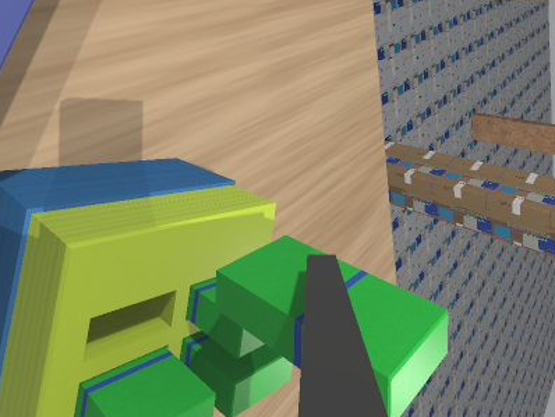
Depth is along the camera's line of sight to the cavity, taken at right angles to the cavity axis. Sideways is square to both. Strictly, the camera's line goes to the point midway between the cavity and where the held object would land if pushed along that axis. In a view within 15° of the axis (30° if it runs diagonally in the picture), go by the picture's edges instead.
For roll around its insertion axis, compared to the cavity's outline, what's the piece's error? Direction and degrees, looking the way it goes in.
Counterclockwise 9°
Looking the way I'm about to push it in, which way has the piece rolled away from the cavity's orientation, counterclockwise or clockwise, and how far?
Counterclockwise, 9°.
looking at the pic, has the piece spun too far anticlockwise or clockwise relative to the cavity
anticlockwise
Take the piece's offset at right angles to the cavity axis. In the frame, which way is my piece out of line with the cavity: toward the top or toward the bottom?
top
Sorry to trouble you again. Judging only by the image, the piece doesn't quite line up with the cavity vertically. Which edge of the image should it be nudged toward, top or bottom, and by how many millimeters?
Bottom, 20 mm
